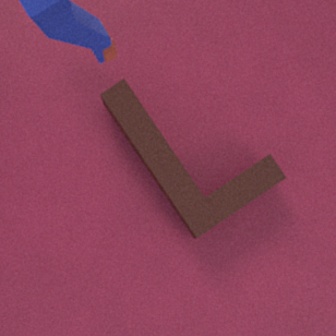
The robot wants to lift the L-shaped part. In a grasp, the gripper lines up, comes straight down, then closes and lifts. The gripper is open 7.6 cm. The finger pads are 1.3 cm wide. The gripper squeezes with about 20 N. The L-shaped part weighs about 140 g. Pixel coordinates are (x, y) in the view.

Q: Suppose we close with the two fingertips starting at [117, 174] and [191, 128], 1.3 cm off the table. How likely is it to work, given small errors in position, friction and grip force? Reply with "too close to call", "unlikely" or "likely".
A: likely
